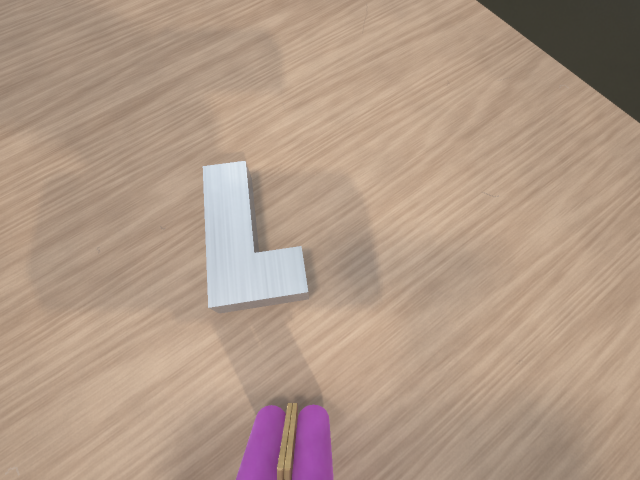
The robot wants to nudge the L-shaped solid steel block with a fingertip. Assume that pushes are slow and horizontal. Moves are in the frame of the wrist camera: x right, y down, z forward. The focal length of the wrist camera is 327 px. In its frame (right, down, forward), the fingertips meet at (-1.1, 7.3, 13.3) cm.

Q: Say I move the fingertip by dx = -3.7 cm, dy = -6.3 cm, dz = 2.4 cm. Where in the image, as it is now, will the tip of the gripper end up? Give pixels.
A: (220, 261)

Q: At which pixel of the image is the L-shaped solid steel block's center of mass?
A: (244, 244)

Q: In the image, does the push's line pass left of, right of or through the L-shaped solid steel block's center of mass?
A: Left of it

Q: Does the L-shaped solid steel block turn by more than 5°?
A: Yes.
